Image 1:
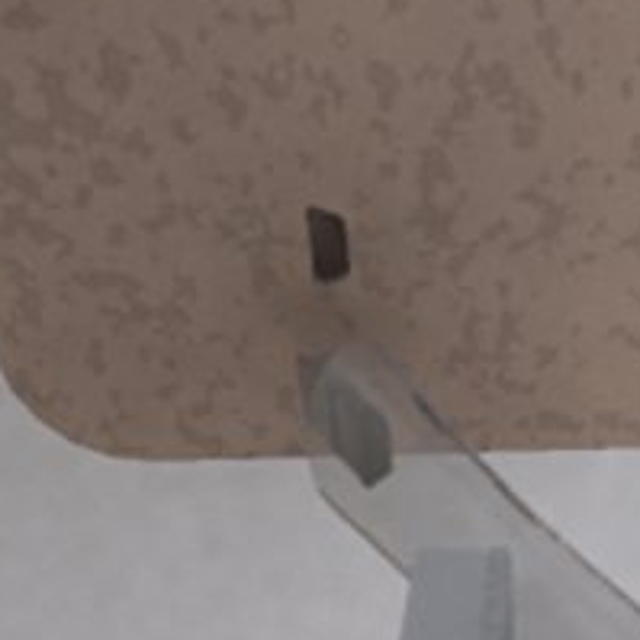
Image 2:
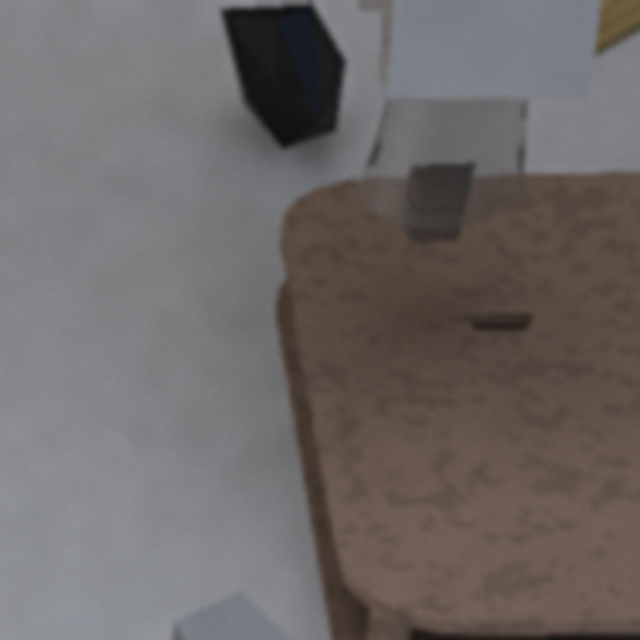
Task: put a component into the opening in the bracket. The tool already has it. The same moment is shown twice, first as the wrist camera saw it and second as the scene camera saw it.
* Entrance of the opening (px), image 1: (328, 247)
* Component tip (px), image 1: (312, 384)
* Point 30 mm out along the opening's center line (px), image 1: (301, 387)
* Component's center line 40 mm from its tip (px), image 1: (514, 593)
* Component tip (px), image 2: (433, 232)
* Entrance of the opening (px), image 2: (499, 322)
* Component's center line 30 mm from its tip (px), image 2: (456, 109)
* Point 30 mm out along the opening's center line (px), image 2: (521, 115)
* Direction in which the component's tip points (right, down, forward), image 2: [0.07, 0.35, 0.93]
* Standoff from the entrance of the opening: 13 mm
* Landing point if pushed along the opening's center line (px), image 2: (425, 316)
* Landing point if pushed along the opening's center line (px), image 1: (322, 328)

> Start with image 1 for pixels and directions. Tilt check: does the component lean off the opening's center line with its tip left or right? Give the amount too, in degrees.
Left, 29.7°

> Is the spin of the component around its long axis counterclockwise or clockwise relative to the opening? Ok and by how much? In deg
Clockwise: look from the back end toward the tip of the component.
0.0°

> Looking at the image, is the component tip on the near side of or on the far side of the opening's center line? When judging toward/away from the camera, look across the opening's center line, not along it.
Far side

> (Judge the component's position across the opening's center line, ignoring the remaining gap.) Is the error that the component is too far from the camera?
Yes
